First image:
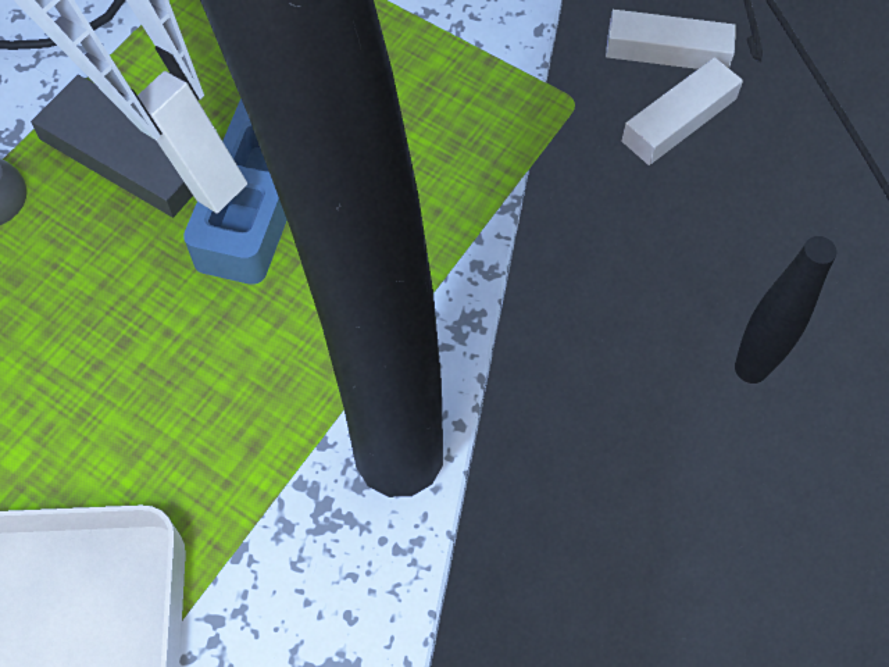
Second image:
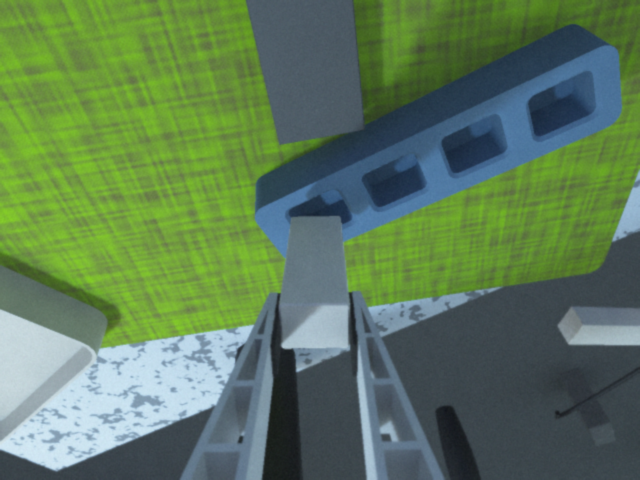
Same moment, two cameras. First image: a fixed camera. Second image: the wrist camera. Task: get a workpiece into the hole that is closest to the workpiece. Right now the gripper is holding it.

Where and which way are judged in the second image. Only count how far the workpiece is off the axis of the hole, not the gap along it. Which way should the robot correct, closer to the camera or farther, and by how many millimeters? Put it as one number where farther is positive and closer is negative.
+2.7 mm
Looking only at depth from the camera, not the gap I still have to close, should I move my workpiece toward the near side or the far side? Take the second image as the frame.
Toward the far side.
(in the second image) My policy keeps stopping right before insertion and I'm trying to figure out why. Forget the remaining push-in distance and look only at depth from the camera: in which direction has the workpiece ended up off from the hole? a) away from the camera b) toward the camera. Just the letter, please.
b
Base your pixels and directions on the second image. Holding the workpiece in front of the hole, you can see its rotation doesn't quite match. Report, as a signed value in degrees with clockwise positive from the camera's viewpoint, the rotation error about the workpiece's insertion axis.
+26.5 degrees
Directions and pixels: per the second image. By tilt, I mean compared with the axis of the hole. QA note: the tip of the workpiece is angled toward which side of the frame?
Right
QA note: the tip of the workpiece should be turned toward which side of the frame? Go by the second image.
Left
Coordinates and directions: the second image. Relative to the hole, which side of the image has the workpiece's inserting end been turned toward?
Right
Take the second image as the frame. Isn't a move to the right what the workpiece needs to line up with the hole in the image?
Yes
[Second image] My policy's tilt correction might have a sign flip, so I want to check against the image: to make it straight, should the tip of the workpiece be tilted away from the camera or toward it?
The tip should be tilted toward the camera.
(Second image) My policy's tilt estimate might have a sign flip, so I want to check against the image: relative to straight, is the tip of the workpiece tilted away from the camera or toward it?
The tip is tilted away from the camera.
